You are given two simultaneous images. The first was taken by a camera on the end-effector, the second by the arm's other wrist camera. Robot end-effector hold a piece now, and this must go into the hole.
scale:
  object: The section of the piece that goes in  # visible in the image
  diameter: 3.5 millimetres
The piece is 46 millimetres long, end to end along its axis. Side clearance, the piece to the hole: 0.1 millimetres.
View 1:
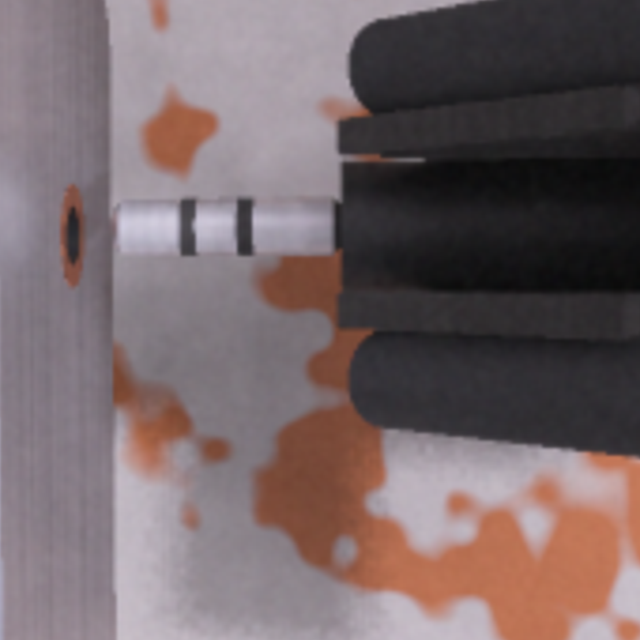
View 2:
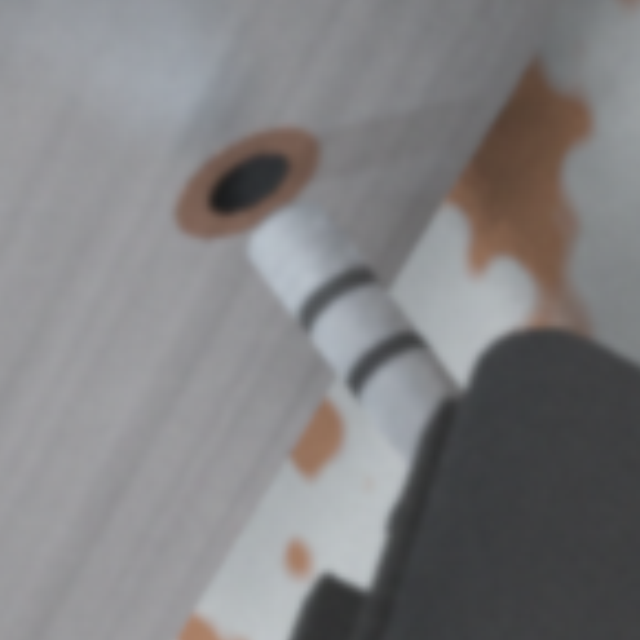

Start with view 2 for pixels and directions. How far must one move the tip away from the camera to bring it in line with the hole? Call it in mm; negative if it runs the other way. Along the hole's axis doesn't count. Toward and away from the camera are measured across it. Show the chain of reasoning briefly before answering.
View 2: tip at (280, 223), hole at (248, 183)
View 1: tip at (114, 227), hole at (72, 236)
Let g be the gap along the axis, d the offset away from view 2's camera, and s the offset to the right in view 2
s ≈ 0.1 mm
In view 2 it looks 2.1 mm out along the axis: 0.86 g + 0.52 d = 2.1
In view 1 it looks -0.5 mm across the axis (down is positive): 0.69 d - 0.72 s = -0.5
Solving: g = 2.8 mm, d = -0.6 mm
Answer: +0.6
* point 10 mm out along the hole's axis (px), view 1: (231, 235)
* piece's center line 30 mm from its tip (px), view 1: (614, 224)
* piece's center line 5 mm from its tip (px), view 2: (347, 311)
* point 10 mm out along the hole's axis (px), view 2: (373, 360)
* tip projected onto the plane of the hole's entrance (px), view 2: (245, 175)
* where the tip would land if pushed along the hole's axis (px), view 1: (70, 227)
